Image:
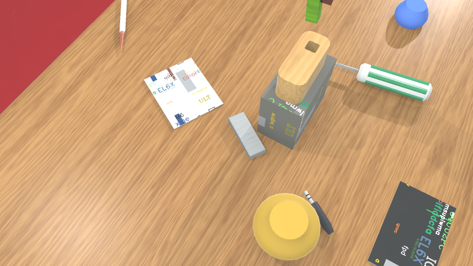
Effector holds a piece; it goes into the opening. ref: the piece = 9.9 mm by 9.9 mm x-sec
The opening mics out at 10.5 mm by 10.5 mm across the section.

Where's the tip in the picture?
(312, 18)
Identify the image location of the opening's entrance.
(312, 46)
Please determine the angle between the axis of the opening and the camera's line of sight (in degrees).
41.1°
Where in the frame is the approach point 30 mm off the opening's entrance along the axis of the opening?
(318, 22)
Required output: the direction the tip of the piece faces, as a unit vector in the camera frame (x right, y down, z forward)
[0.07, 0.51, 0.86]
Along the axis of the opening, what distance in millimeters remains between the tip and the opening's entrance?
34.7 mm
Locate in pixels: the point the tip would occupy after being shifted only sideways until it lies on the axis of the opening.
(319, 17)
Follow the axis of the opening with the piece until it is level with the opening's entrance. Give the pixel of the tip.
(306, 46)
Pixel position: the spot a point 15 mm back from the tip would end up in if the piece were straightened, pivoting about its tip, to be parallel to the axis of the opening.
(316, 3)
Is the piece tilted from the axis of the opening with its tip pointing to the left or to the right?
Right
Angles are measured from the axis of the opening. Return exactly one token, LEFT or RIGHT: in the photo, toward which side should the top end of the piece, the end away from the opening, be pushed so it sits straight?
RIGHT
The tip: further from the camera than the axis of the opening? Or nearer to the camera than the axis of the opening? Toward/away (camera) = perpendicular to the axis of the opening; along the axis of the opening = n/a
Nearer
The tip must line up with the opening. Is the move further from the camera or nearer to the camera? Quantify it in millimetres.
Further, 1.7 mm
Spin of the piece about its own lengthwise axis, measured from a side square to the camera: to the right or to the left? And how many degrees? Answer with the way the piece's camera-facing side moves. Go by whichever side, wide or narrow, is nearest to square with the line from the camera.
Left, 14.9°
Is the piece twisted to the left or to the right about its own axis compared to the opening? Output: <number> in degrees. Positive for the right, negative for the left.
+5.7
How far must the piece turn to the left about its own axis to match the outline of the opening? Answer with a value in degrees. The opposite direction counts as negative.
+5.7
